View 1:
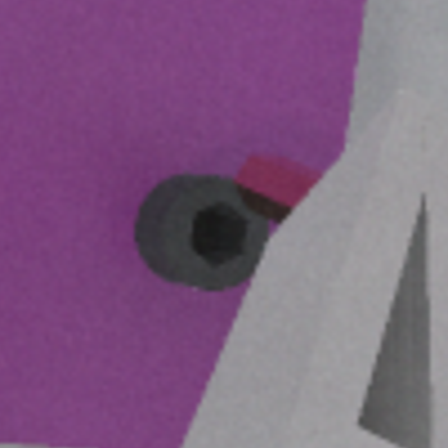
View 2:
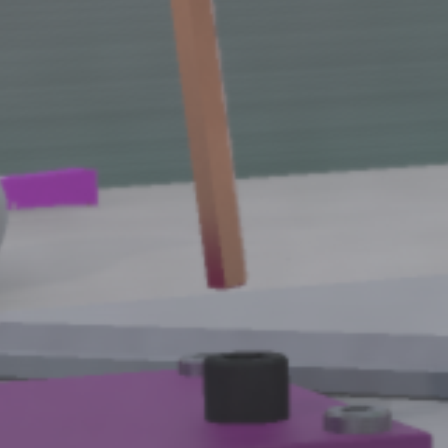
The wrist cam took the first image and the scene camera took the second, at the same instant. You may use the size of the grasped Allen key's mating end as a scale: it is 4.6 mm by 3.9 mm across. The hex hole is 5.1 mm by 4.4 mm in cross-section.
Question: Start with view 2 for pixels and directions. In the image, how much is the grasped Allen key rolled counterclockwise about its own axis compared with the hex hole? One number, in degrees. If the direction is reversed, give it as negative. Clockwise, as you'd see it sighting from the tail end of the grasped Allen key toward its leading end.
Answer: -24
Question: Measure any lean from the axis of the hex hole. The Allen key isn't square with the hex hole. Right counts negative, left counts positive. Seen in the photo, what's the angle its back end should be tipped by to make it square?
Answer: -5°
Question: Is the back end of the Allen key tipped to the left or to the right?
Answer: left
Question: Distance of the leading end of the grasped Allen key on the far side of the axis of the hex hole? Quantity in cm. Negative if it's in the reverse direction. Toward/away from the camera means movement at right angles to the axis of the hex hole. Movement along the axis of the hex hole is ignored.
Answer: +0.39
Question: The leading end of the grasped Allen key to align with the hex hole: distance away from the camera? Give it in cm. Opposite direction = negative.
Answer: -0.39
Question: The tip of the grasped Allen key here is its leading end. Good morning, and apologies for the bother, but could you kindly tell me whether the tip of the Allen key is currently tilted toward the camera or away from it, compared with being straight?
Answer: Away
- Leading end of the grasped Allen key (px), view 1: (262, 181)
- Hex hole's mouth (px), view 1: (219, 233)
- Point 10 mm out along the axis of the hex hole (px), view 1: (272, 241)
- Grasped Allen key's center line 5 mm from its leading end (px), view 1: (280, 189)
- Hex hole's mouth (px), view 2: (245, 356)
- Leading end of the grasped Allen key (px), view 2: (228, 284)
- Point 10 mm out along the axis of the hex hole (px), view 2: (242, 260)
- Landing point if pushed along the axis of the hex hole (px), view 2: (230, 352)
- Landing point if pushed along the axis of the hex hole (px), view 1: (224, 178)
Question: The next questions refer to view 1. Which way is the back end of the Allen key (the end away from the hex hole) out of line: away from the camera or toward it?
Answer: Toward it
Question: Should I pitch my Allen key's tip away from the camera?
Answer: No.
